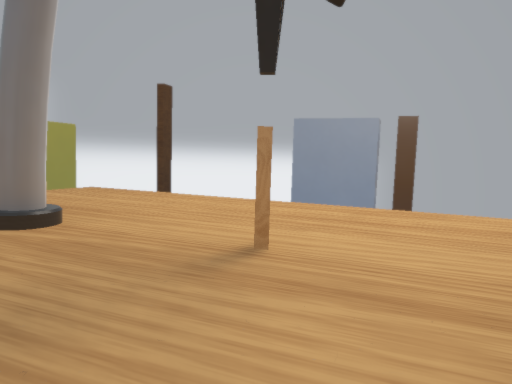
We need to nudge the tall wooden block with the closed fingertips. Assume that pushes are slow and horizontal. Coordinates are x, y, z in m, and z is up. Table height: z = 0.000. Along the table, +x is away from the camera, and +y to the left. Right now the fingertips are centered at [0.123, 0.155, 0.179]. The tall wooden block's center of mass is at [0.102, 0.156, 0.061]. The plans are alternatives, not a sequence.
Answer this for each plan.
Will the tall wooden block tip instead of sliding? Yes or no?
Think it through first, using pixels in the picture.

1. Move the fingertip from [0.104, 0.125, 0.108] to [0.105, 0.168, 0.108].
Center of mass: [263, 188]
Path: [295, 143] to [253, 141]
The push is 0.108 m up, and the edge of the base is 0.008 m past the center of mass.
Tipping takes table friction over about 0.1, and most tables have more.
Answer: Yes

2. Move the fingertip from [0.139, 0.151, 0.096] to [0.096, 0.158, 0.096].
Center of mass: [263, 188]
Path: [268, 154] to [263, 154]
The push is 0.096 m up, and the edge of the base is 0.010 m past the center of mass.
Tipping takes table friction over about 0.1, and most tables have more.
Answer: Yes
